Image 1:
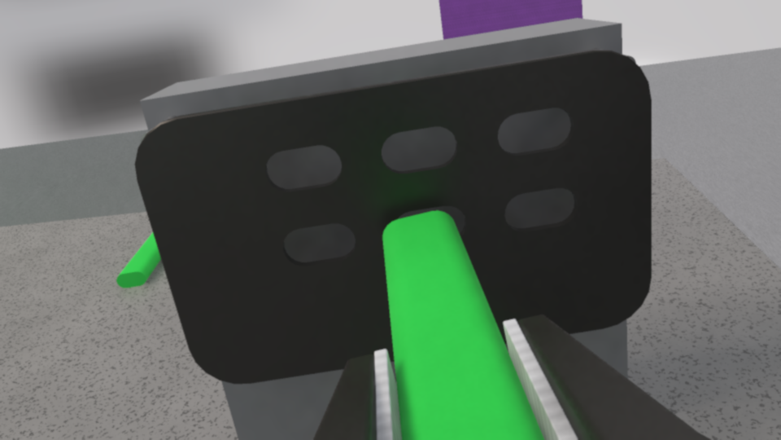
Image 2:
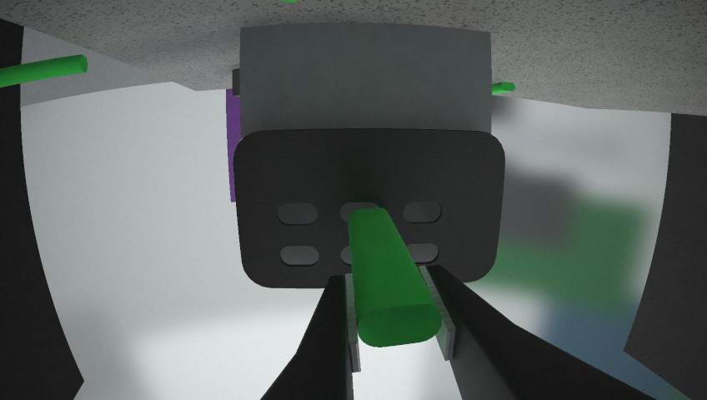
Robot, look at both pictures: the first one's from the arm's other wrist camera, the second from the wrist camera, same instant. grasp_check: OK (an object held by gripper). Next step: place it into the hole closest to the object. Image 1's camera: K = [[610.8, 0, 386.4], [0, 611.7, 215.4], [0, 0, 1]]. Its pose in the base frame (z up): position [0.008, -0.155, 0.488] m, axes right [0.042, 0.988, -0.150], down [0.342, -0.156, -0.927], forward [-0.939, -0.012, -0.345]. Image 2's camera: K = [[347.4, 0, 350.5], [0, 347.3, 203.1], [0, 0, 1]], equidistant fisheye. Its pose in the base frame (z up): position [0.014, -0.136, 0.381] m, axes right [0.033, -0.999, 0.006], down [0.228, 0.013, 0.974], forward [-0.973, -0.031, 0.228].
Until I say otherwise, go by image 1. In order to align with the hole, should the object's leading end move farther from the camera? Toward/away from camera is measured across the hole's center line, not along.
yes
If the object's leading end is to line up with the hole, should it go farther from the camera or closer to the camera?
farther
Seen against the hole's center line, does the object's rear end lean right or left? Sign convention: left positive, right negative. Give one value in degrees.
0
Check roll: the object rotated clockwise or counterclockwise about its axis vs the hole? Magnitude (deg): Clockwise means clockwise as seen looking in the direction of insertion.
counterclockwise, 5 degrees
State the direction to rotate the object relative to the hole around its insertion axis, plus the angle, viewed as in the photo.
clockwise, 5°
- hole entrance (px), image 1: (430, 227)
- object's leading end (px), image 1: (419, 233)
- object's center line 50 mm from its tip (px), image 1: (443, 330)
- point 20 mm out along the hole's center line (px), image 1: (438, 256)
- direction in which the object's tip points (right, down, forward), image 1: [-0.04, -0.34, 0.94]
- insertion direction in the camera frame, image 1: [-0.04, -0.34, 0.94]
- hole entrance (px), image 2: (360, 213)
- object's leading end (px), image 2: (368, 219)
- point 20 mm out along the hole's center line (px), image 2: (363, 225)
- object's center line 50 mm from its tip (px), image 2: (380, 259)
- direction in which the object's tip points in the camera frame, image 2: [-0.03, -0.23, 0.97]
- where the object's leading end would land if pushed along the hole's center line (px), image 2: (367, 215)
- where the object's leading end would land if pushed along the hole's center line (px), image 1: (417, 225)
